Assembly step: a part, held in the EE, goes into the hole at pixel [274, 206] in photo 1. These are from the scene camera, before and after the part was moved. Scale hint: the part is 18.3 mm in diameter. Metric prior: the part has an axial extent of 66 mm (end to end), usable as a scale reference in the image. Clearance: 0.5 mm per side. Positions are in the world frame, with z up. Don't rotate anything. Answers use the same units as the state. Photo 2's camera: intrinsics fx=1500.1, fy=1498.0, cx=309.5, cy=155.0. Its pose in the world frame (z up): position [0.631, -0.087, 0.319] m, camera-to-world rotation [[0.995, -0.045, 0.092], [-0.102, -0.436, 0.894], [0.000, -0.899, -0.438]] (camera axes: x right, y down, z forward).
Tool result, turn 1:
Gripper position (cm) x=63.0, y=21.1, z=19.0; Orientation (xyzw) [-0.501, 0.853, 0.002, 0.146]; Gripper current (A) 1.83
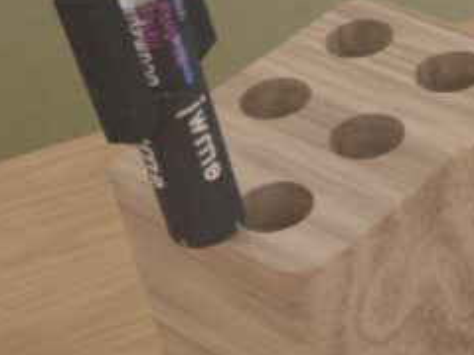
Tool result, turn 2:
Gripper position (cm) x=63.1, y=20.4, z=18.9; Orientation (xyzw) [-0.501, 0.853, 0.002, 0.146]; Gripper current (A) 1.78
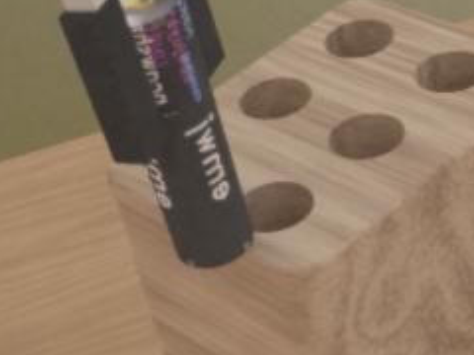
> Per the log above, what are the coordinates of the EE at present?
x=63.1, y=20.4, z=18.9
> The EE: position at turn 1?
x=63.0, y=21.1, z=19.0
